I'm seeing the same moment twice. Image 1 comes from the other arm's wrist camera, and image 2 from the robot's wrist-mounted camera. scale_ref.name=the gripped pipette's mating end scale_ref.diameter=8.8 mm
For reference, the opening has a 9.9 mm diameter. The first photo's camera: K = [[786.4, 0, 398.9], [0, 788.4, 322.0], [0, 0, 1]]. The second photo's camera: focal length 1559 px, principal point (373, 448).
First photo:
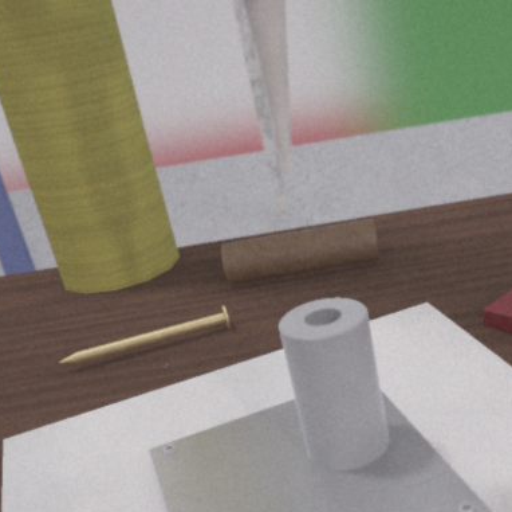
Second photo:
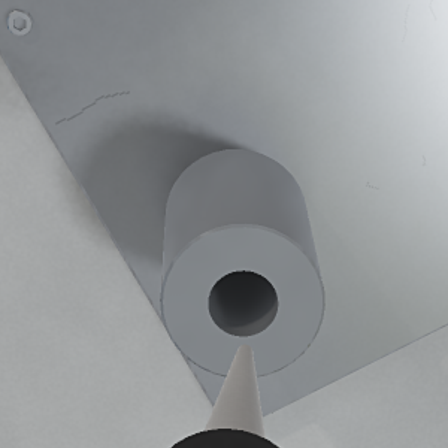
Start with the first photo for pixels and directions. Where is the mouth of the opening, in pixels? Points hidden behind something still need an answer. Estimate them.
(322, 316)

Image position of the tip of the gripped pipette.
(288, 174)

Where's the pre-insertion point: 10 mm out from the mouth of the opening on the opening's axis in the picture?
(315, 281)

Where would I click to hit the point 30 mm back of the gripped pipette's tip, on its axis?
(269, 33)

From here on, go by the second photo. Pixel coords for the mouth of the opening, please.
(243, 303)

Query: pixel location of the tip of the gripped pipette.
(245, 351)

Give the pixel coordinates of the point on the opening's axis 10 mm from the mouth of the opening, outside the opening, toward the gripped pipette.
(245, 329)

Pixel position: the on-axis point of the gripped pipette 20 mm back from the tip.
(236, 420)

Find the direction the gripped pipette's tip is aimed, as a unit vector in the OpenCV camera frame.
[-0.03, -0.41, 0.91]

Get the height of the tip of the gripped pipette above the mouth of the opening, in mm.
40.6 mm

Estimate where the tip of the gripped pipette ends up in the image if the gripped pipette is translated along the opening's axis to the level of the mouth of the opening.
(237, 241)

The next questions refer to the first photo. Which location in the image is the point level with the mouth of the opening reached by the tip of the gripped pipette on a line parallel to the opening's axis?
(320, 333)

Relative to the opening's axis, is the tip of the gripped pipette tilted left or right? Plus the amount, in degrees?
Left, 4 deg

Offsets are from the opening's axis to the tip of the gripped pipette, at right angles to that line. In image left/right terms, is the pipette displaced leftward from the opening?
Yes

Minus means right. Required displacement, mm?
-1.4 mm

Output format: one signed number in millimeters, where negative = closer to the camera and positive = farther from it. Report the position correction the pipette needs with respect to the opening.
9.1

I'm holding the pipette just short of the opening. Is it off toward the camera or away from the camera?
It's off toward the camera.

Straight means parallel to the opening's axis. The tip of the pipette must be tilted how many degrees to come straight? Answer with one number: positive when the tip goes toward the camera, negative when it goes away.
+2°

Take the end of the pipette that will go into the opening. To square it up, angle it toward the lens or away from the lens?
Toward the lens
